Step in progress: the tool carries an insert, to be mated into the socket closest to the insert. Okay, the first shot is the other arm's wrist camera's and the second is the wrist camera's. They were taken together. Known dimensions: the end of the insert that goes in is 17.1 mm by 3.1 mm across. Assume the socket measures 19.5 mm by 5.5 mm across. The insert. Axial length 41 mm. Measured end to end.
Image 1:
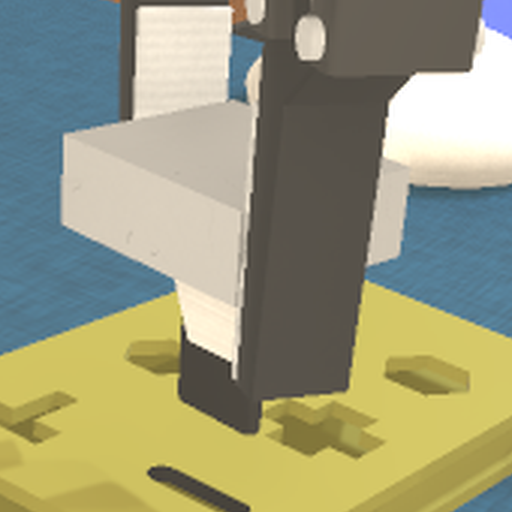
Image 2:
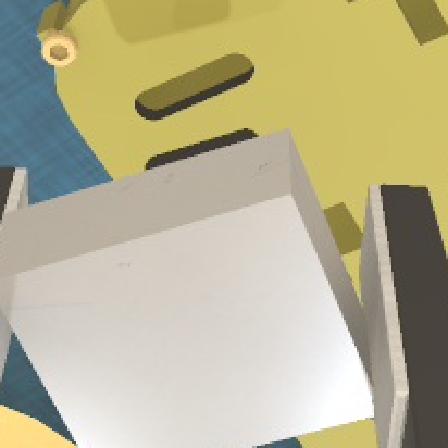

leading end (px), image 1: (218, 414)
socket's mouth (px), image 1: (198, 491)
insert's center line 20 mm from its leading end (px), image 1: (226, 292)
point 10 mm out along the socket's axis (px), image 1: (205, 434)
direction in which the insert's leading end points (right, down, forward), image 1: [-0.08, 0.83, 0.55]
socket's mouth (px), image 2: (193, 87)
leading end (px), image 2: (201, 150)
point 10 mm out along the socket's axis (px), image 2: (189, 126)
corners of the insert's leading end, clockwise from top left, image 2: (145, 158), (251, 126), (258, 143), (153, 174)
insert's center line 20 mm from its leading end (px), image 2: (196, 237)
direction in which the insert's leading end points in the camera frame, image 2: [0.01, -0.46, 0.89]
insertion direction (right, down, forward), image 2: [0.03, -0.50, 0.87]
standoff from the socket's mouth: 12.1 mm
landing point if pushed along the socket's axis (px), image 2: (206, 102)
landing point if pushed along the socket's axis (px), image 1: (209, 483)

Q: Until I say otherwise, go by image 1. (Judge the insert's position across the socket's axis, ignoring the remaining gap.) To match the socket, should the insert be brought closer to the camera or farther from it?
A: Closer

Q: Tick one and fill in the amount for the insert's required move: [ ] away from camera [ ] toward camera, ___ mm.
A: Toward camera, 2.8 mm

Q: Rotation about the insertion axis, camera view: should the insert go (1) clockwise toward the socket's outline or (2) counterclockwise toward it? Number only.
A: 2

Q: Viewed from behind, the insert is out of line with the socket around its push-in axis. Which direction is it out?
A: Clockwise

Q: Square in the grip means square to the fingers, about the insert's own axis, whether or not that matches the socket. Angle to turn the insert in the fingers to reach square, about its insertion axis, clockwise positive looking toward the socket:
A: +23°

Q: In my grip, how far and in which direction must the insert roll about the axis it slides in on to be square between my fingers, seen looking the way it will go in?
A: 23° clockwise

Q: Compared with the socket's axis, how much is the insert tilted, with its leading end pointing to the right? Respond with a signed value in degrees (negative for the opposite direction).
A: 3

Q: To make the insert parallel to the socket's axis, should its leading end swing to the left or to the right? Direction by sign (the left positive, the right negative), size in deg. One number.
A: 3

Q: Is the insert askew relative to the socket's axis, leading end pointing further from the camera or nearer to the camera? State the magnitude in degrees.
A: 0 deg

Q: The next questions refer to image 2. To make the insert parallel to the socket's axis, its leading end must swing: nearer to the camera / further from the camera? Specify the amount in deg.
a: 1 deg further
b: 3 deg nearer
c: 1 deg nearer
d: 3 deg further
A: b

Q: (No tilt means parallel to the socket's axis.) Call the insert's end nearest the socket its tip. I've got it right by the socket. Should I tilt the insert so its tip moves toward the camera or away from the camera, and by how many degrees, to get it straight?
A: Tip toward the camera, 3°

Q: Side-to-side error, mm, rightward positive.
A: 2.0 mm
